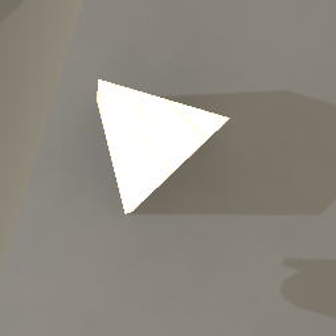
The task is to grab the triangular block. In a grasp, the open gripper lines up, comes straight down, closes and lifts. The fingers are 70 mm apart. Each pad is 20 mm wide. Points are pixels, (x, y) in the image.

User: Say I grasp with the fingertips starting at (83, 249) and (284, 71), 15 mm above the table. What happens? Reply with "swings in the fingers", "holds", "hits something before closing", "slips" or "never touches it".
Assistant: holds
